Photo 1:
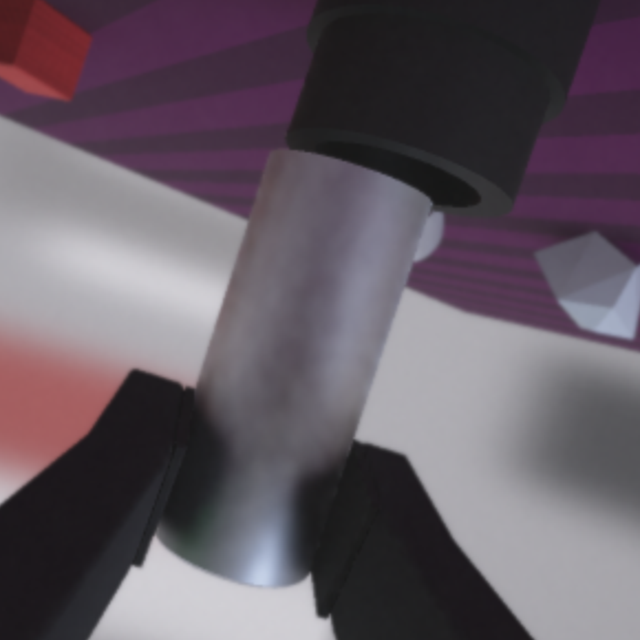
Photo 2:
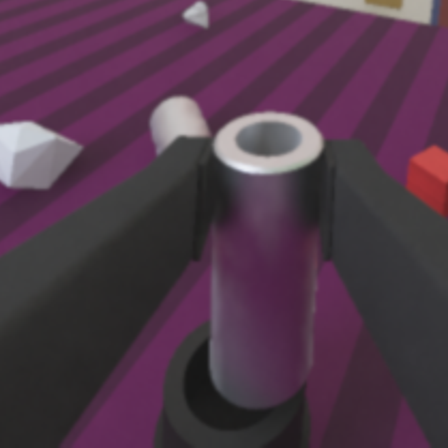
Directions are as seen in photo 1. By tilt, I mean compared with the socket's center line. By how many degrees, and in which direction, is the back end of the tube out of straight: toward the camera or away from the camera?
2°, away from the camera

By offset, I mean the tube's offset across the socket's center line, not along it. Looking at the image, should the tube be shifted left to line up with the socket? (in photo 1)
No

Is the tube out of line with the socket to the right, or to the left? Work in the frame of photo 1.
left

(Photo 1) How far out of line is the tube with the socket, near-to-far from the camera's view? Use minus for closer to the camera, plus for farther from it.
+1 mm

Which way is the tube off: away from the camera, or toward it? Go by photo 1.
away
